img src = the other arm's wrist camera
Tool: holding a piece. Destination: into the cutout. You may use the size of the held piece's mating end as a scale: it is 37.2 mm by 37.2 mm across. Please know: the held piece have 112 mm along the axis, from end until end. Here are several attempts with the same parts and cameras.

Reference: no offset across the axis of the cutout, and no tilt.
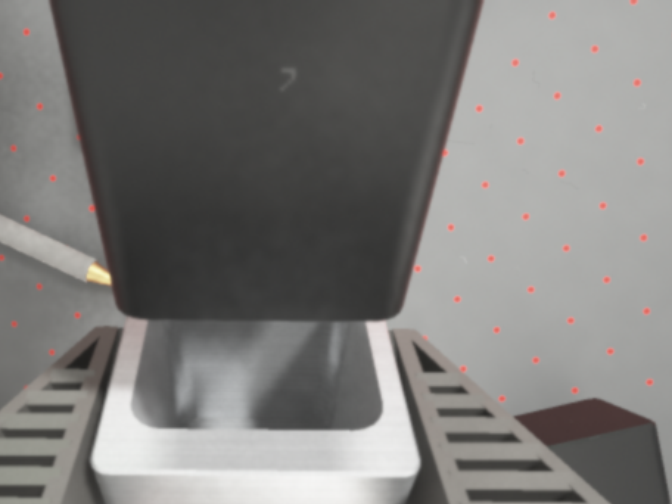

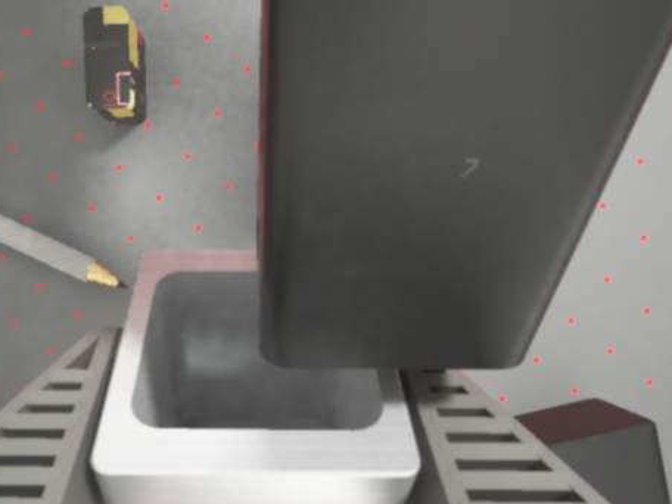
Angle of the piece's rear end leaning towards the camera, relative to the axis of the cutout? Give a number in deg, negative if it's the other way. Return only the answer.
-3
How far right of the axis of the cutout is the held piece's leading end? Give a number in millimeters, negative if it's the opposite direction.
18.3
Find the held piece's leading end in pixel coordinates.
(372, 293)
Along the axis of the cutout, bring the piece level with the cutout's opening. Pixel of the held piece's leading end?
(363, 340)

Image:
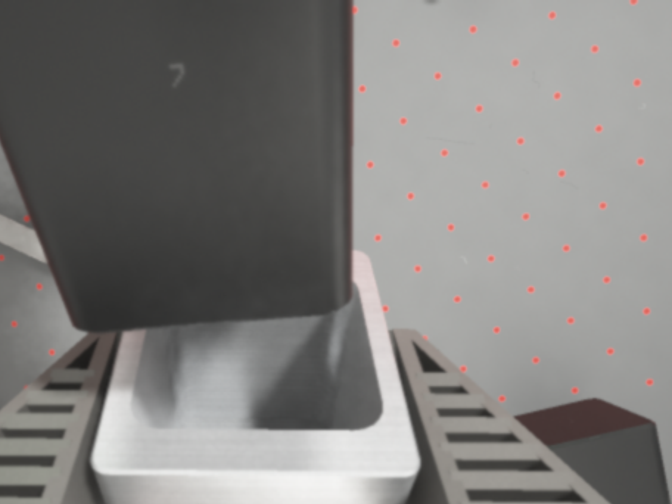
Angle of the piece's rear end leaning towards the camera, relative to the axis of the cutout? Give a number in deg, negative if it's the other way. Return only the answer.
-6
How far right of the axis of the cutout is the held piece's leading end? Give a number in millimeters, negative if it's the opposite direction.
-6.2
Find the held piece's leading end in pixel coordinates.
(217, 257)
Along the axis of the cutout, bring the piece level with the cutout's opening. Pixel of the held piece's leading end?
(221, 339)

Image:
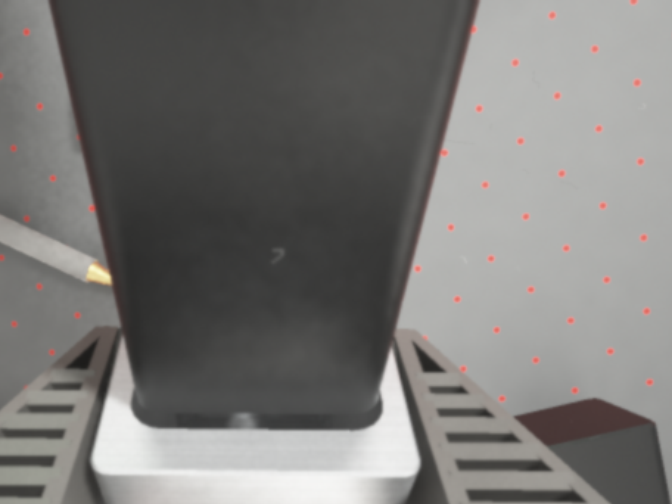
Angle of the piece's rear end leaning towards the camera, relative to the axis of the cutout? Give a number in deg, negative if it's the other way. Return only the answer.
0
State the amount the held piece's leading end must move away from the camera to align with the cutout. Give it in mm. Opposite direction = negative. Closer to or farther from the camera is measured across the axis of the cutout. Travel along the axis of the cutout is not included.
-0.4
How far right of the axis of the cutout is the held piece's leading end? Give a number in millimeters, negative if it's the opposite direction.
0.0
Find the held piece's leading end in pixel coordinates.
(257, 333)
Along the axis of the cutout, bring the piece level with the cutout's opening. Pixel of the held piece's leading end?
(256, 337)

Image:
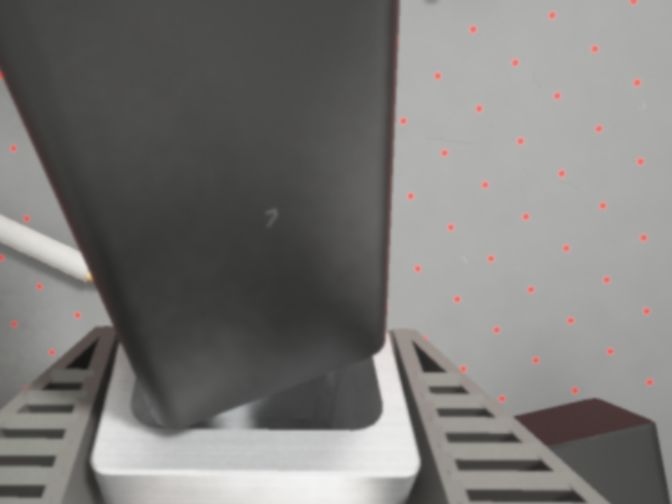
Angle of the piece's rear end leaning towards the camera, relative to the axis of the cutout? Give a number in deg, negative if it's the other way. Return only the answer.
1
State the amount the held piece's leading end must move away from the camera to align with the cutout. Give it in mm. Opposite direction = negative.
-0.2
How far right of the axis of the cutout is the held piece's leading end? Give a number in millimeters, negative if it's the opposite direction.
-2.7
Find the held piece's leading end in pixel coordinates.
(241, 319)
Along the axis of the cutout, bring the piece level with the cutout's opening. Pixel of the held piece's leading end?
(241, 338)

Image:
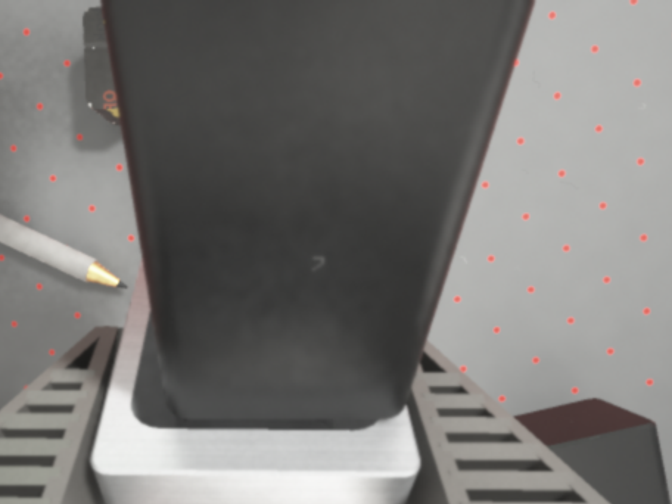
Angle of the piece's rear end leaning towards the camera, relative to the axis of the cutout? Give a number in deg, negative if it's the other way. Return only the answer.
0
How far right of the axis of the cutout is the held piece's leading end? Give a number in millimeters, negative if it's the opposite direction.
4.2
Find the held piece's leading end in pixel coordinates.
(281, 338)
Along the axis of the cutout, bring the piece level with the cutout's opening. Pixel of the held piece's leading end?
(281, 339)

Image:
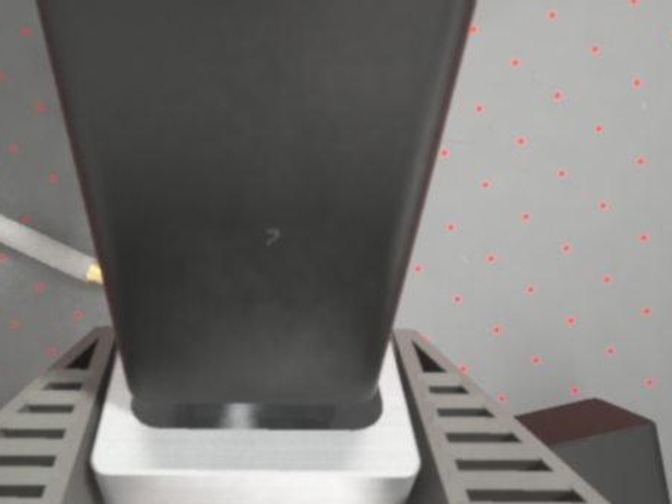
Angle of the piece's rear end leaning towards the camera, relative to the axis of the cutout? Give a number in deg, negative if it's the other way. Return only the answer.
1
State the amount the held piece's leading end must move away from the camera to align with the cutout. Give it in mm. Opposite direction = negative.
0.3
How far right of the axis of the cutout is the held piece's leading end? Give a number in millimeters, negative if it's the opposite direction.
-0.8
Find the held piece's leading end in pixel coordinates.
(252, 322)
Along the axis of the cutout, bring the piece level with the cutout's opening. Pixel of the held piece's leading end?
(252, 340)

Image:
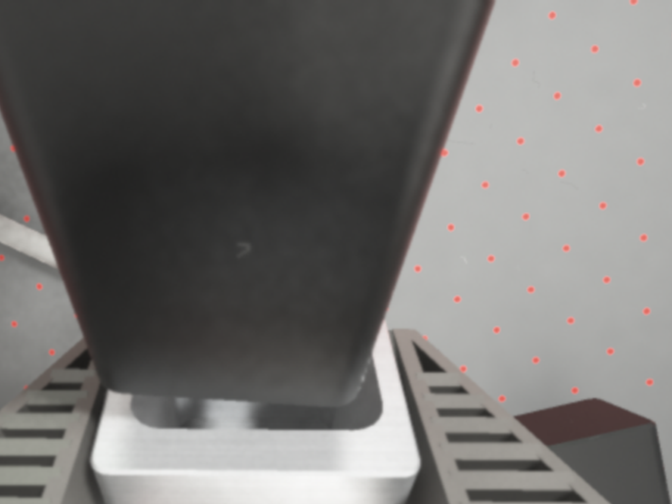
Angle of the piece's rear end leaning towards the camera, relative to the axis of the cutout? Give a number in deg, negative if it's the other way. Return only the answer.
9
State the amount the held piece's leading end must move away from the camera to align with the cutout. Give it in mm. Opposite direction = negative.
2.4
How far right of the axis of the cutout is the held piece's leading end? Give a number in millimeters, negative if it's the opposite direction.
-3.4
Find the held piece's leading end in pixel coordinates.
(236, 303)
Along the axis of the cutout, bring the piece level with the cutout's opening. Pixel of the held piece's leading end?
(236, 348)
